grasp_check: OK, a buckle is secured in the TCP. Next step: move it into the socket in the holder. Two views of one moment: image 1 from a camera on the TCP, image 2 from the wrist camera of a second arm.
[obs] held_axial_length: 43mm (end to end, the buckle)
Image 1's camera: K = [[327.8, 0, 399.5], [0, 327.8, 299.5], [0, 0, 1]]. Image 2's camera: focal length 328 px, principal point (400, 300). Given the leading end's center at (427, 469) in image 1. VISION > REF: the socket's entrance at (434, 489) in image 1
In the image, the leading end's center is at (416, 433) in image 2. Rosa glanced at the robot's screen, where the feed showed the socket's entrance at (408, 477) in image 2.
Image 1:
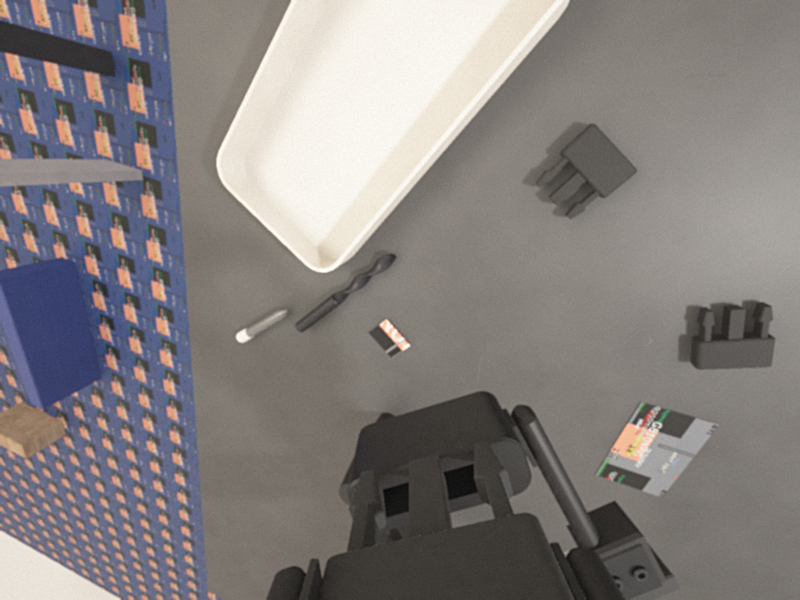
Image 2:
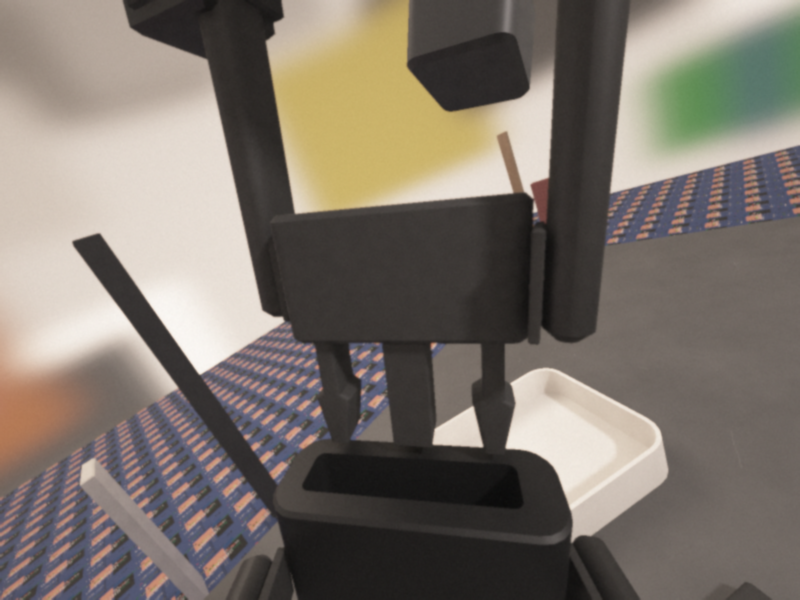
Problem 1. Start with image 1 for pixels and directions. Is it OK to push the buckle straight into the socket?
Not yet. Twist the buckle 2° anticlockwise, as seen from its back end. Move the buckle 1.3 mm to the right and 8.3 mm away from the viewer. Then slide it straight in.

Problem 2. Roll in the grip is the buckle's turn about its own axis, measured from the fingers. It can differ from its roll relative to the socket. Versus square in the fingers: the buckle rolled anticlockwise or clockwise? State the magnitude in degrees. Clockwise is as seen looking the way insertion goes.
11° anticlockwise
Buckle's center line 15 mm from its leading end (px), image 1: (431, 522)
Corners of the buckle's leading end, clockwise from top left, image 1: (360, 471), (487, 440), (494, 467), (370, 497)
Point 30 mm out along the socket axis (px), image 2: (394, 317)
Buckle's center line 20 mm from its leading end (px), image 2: (407, 340)
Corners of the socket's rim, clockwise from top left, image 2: (319, 452), (516, 464), (525, 510), (298, 490)
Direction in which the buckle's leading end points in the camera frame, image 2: [0.09, 0.95, 0.29]
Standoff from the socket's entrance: 2.4 mm
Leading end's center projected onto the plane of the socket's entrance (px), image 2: (417, 443)
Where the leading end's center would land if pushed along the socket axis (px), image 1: (426, 463)
